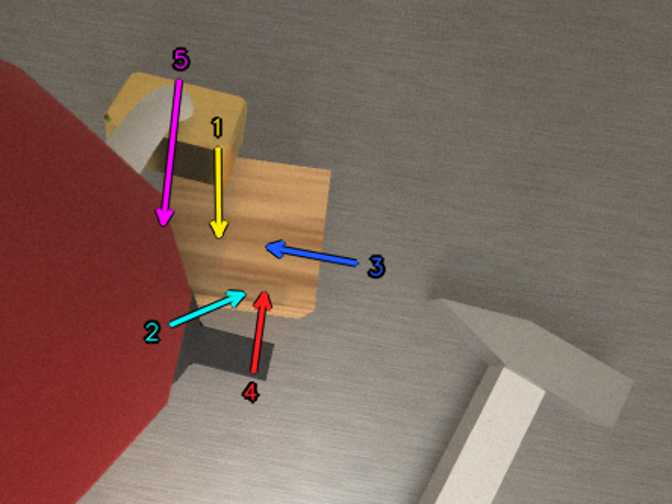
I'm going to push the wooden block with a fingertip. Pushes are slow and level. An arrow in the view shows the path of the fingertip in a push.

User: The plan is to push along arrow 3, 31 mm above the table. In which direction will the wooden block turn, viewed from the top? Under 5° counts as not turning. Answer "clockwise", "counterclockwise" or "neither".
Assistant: neither

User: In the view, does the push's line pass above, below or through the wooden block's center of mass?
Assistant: Through it

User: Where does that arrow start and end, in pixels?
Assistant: From (355, 263) to (269, 247)
